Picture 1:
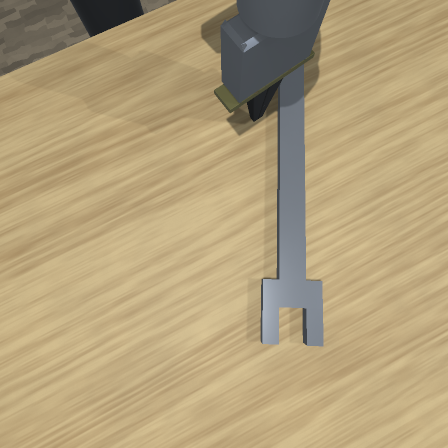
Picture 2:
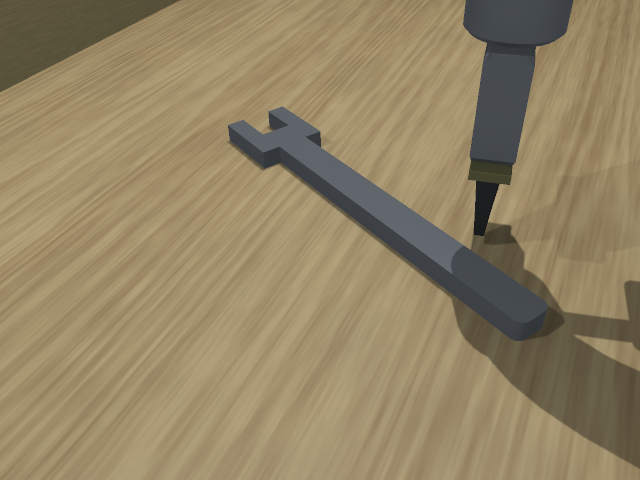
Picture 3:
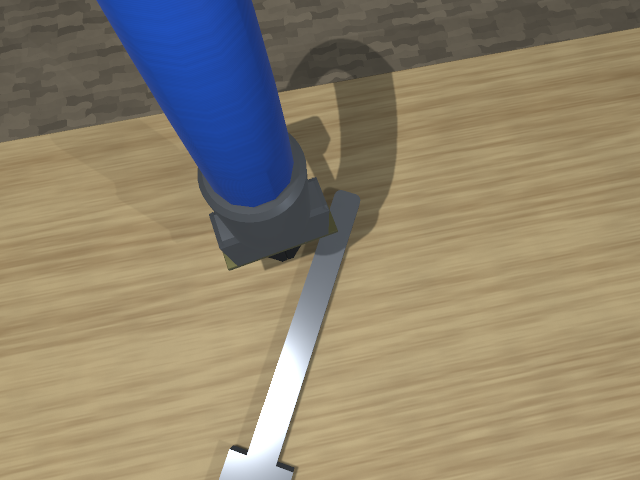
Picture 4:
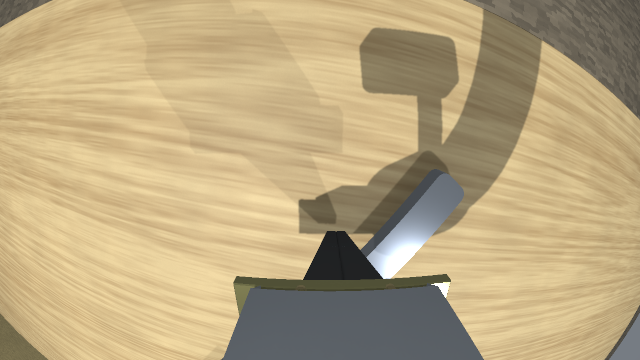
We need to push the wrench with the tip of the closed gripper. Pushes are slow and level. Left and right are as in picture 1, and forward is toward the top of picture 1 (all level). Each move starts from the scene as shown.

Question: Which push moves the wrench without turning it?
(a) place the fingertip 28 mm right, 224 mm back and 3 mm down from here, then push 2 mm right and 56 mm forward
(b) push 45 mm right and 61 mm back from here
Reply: (a)
